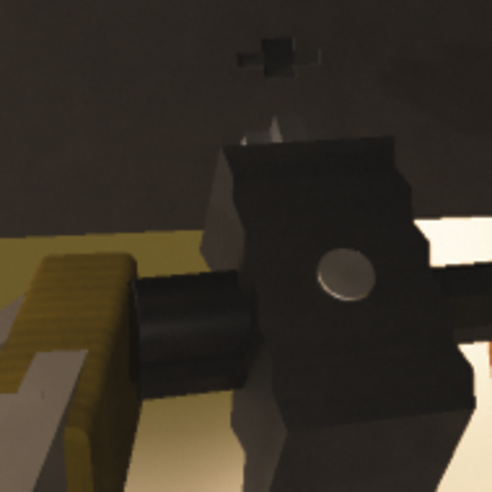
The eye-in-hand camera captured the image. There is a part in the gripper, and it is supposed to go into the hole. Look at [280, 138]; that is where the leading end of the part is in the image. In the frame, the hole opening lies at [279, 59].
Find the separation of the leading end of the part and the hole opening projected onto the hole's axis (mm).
7.3 mm
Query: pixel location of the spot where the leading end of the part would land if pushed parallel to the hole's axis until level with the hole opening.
[279, 58]
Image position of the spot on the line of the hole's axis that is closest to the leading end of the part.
[280, 139]
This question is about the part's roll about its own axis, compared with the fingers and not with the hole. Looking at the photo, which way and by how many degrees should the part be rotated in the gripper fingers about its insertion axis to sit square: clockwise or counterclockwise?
counterclockwise, 12°
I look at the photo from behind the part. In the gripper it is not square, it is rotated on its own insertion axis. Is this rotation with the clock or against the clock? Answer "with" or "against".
with
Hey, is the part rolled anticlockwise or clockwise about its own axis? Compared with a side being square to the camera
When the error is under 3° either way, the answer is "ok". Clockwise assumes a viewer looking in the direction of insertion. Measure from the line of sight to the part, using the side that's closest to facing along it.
clockwise
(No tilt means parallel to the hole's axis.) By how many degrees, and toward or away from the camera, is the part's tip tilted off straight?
13 degrees, away from the camera.
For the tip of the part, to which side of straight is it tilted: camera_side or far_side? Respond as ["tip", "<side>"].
["tip", "far_side"]
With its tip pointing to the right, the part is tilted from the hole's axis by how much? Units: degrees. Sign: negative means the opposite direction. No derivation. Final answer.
-11
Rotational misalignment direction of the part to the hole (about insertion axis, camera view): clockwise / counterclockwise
clockwise
